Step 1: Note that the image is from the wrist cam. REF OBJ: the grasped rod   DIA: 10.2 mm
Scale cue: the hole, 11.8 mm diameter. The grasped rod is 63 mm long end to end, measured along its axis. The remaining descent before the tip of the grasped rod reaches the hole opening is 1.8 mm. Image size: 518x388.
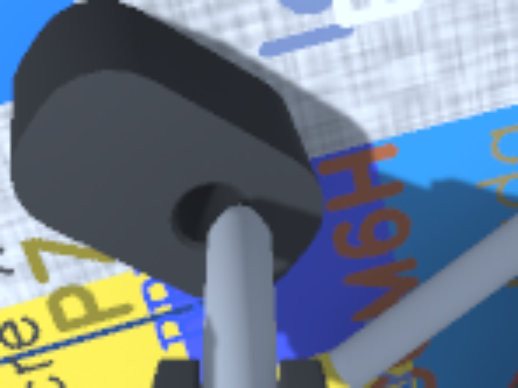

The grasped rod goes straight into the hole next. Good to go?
No. Tilt the grasped rod's tail end 7 degrees to the right and 8 degrees further from the camera, pivoting on its tip. Move the grasped rod 4.2 mm to the left and 1.4 mm nearer to the camera. Then guide it straight in.
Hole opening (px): (211, 217)
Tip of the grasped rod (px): (239, 223)
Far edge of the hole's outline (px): (219, 245)
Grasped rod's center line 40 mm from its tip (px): (239, 357)
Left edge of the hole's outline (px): (177, 226)
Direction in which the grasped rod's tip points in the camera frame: [0.00, -0.55, 0.83]
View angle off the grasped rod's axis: 27 degrees
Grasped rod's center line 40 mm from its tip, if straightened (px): (284, 380)
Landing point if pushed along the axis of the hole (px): (238, 217)
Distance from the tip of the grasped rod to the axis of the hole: 4.4 mm
